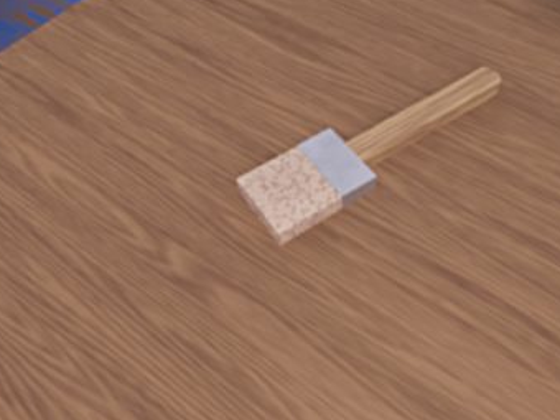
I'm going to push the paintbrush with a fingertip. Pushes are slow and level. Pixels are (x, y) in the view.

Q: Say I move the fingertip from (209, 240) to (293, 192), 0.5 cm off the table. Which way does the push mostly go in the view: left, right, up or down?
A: right

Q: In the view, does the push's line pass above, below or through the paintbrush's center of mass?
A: Through it

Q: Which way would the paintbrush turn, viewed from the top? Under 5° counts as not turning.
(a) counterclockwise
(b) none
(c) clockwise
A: b
